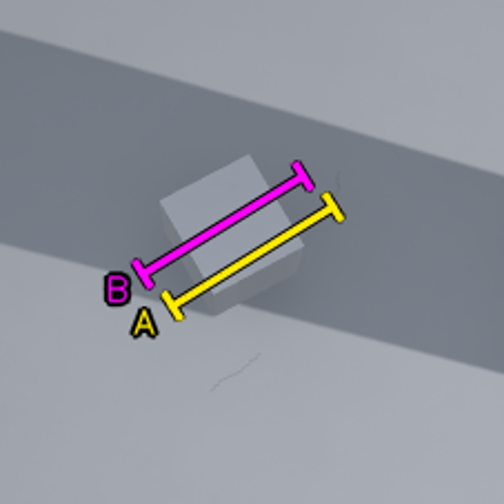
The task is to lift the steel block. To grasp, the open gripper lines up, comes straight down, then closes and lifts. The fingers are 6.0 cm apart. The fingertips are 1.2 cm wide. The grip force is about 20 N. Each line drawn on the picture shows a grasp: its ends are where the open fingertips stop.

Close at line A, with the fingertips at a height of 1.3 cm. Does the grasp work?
Yes
